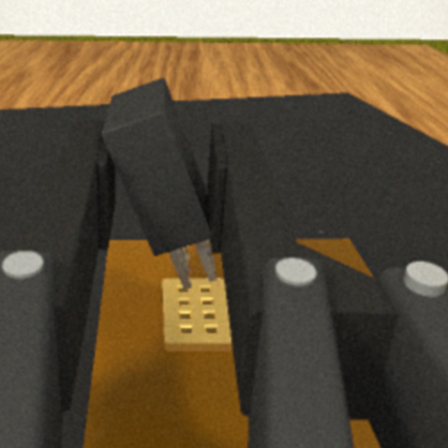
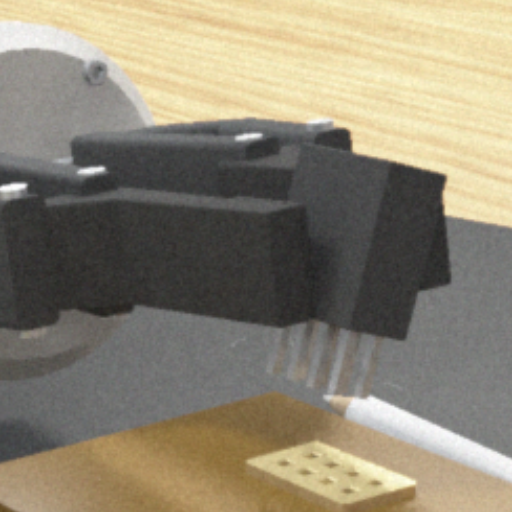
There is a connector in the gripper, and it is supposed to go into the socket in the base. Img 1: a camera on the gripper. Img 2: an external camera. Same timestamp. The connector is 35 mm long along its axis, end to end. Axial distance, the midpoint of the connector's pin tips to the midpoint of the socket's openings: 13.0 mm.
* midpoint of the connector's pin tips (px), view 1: x=198, y=261
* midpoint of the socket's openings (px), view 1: x=196, y=308
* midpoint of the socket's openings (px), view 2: x=329, y=471
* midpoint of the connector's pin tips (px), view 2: x=316, y=385
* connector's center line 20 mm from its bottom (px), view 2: x=348, y=257
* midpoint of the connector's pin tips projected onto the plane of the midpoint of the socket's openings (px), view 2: x=317, y=466
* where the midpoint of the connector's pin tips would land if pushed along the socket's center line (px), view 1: x=196, y=316

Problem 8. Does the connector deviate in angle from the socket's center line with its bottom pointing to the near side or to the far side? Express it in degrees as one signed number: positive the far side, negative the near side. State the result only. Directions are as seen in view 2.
-14.1

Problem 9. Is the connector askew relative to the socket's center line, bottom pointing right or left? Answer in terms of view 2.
left

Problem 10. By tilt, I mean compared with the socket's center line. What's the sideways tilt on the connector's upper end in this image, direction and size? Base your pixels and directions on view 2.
Right, 14.8°

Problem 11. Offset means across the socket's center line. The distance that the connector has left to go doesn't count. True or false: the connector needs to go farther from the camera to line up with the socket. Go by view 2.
False

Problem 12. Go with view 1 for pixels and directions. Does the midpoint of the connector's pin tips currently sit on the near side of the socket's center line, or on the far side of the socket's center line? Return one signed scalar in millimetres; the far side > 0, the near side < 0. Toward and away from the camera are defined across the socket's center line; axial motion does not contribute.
-3.0
